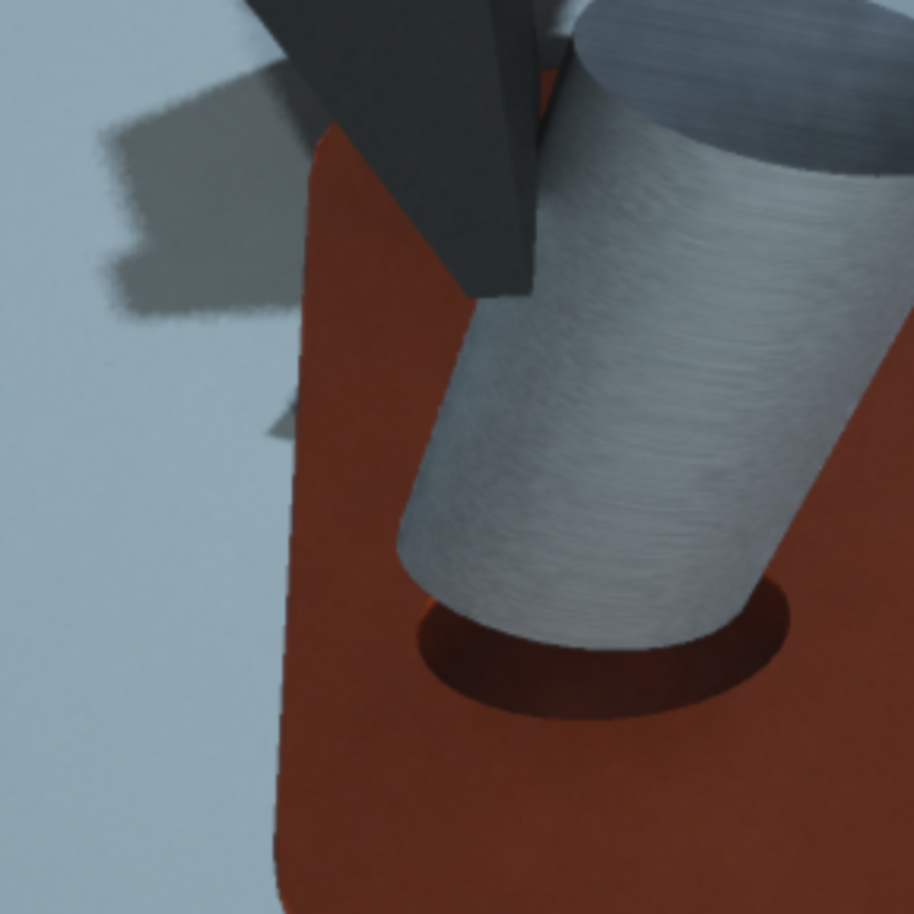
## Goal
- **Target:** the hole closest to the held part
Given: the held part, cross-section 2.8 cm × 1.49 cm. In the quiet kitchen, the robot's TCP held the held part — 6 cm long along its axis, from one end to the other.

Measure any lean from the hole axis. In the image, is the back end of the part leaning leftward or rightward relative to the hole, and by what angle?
Rightward, 16.4°
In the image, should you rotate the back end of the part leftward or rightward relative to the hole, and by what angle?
Leftward, 16.4°
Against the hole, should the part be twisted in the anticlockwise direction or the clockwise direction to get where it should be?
anticlockwise
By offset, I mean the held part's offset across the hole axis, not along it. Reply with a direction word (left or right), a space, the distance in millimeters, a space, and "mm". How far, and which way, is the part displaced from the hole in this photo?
left 1.6 mm
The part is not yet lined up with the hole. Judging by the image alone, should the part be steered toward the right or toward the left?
Toward the right
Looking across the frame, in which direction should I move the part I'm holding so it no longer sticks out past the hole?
To the right.
